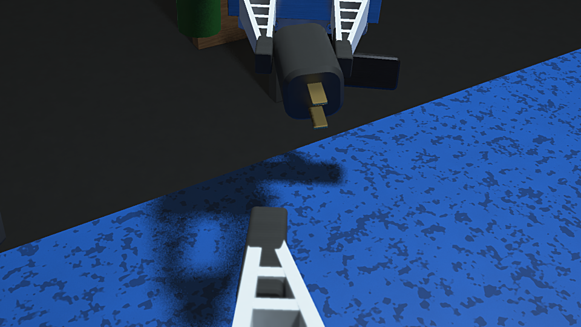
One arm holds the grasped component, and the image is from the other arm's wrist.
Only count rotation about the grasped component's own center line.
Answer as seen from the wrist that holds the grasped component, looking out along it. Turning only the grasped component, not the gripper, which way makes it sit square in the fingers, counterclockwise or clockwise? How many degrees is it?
6 degrees counterclockwise
